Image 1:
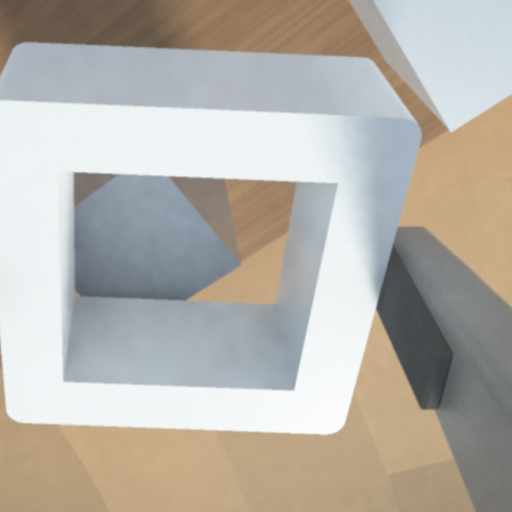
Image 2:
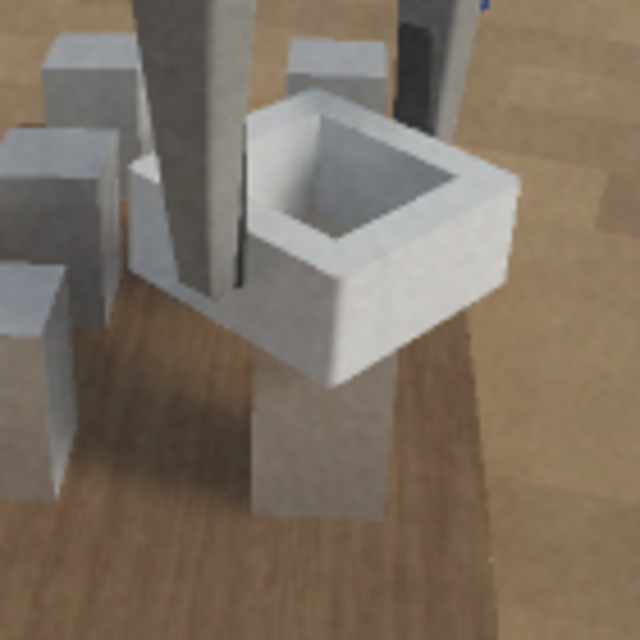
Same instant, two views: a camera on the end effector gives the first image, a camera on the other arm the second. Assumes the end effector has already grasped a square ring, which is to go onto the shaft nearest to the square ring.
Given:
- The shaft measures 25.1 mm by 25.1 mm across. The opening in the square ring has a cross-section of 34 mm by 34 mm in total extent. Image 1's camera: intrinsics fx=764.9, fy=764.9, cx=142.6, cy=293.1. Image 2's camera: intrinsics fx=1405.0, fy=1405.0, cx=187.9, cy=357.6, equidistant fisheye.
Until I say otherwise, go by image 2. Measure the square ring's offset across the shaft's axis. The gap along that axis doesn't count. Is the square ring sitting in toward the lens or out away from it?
out

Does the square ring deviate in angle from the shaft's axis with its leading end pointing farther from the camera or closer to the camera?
farther

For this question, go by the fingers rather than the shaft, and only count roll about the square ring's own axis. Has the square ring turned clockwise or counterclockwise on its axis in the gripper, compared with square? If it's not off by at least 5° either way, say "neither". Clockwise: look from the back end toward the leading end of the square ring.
neither

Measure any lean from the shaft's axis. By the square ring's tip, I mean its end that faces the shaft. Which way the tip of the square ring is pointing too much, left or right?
It points too much to the left.
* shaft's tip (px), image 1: (135, 253)
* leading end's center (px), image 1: (182, 212)
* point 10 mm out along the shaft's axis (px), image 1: (134, 285)
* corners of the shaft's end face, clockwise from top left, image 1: (26, 241), (148, 152), (241, 265), (123, 340)
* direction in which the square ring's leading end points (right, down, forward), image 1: [0.01, -0.58, 0.82]
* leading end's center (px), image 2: (319, 274)
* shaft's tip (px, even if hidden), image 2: (327, 311)
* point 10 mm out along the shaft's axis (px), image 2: (329, 263)
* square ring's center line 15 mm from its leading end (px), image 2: (324, 203)
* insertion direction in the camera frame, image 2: [0.01, 0.83, 0.55]
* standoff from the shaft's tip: 1 mm
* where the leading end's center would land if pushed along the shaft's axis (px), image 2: (319, 280)
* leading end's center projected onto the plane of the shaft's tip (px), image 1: (182, 208)
